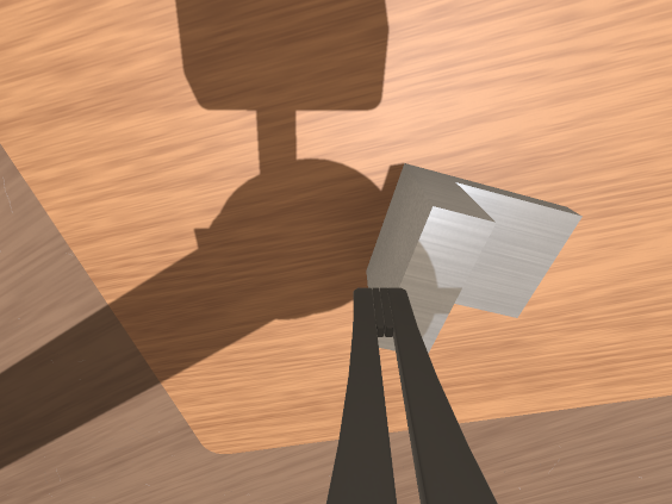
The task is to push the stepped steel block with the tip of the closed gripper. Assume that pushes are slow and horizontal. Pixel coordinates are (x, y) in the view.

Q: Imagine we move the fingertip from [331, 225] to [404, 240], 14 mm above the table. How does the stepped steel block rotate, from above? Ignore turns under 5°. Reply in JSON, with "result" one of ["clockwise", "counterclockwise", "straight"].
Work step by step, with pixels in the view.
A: In the view, it goes mostly right.
The center of mass is at [444, 252]. Projected to the push's height, it's at [441, 248].
The push's line passes through the center of mass.
Pushing right, through the center of mass, slides it with almost no turn.
Answer: {"result": "straight"}
